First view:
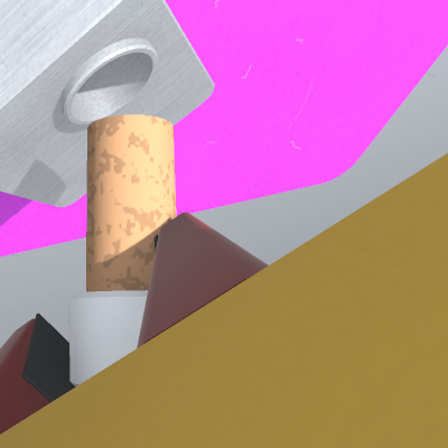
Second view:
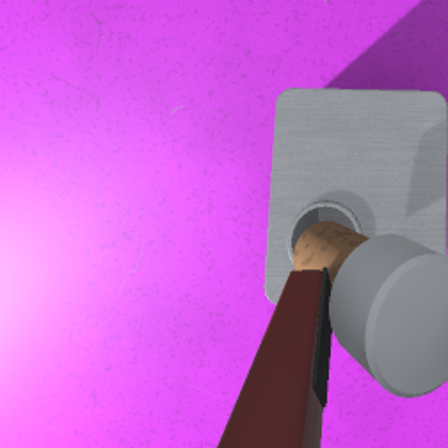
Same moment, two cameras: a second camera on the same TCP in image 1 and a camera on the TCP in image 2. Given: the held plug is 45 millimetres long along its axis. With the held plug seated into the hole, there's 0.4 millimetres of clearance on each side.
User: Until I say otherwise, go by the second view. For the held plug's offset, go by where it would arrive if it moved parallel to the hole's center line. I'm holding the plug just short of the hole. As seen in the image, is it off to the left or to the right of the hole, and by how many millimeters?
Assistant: To the right, 1 mm
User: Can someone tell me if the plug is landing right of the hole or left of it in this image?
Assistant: It's landing right of it.
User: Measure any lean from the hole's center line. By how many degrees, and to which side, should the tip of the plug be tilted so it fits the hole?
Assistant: 31.1° to the right
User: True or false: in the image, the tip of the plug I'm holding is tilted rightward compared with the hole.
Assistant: False
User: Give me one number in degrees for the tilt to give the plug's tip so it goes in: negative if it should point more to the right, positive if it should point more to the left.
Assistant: -31.1°
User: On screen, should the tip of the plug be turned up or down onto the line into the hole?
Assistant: down
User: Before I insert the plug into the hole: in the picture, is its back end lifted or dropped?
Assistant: Dropped
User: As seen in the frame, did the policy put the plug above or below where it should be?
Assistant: Below
